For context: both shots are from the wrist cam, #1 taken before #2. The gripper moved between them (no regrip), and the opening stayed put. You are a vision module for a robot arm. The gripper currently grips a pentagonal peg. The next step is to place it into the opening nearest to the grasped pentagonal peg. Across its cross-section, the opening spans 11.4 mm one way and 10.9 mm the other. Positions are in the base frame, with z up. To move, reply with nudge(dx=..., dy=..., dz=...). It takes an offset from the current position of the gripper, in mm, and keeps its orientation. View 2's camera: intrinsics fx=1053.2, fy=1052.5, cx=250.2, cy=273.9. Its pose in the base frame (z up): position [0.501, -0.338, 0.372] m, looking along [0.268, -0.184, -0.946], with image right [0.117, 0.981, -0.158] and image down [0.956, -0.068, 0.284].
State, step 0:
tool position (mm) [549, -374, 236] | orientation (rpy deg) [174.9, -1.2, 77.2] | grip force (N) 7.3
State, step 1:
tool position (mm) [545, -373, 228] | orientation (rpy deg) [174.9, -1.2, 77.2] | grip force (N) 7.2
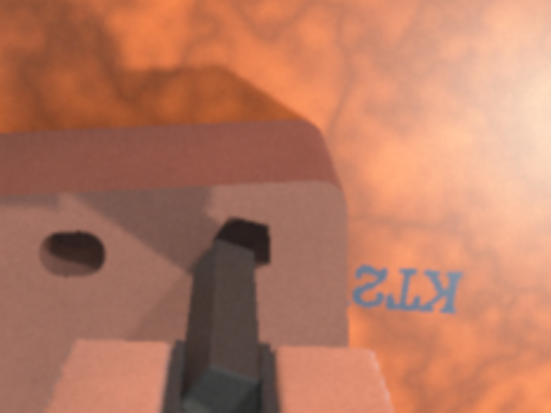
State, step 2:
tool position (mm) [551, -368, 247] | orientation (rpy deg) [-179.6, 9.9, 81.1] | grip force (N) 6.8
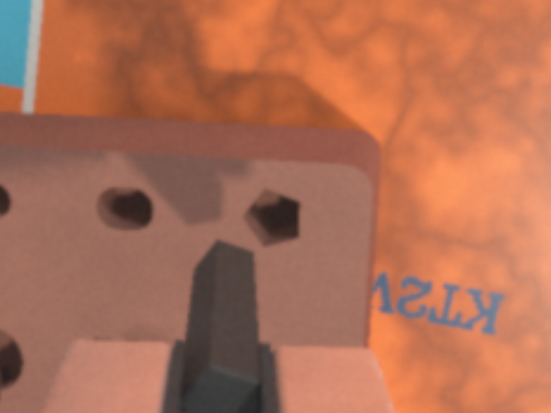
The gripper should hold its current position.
nudge(dx=0, dy=0, dz=0)
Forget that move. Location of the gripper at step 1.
[545, -373, 228]
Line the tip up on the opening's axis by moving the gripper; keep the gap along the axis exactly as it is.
nudge(dx=-3, dy=5, dz=0)
